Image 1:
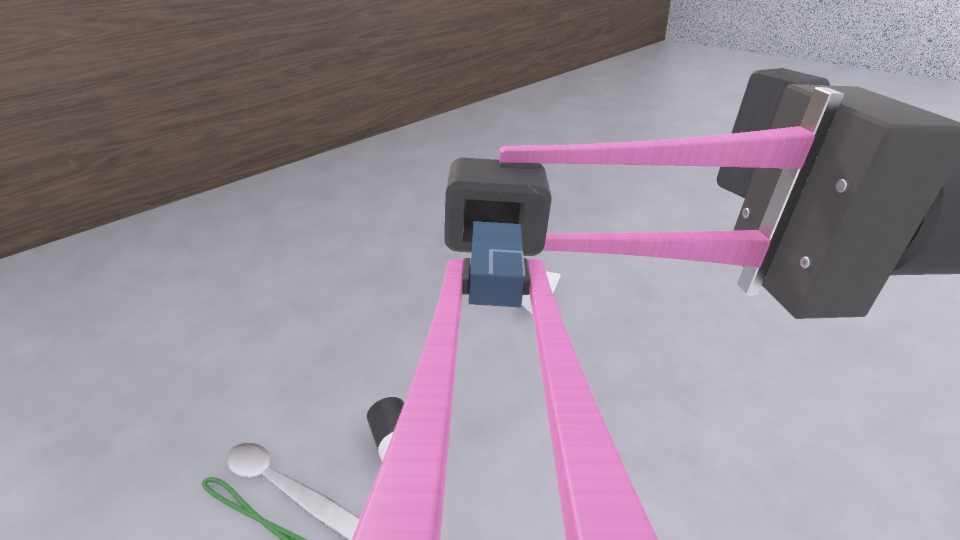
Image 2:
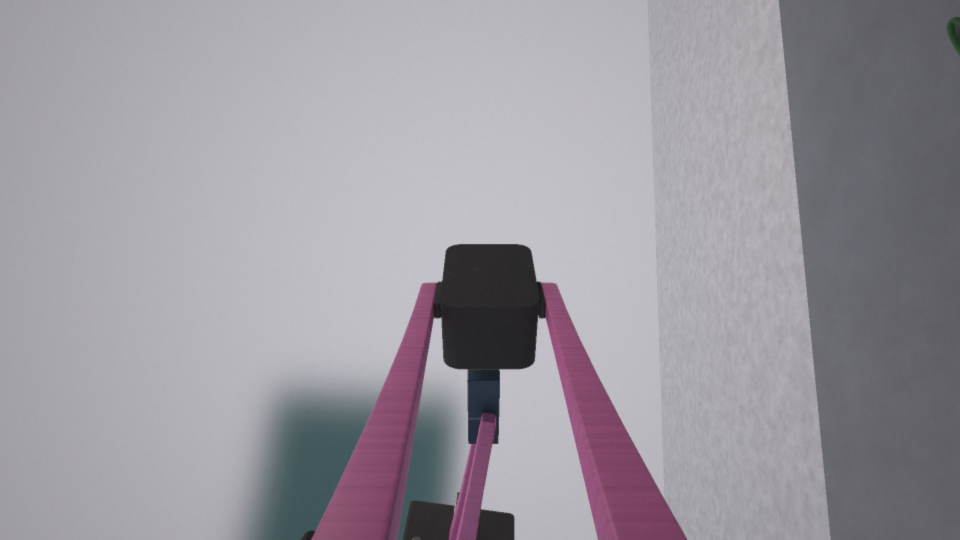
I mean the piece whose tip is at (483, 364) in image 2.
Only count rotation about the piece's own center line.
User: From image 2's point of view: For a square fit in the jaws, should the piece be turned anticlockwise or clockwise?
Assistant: clockwise
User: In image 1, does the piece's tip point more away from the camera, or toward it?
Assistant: away
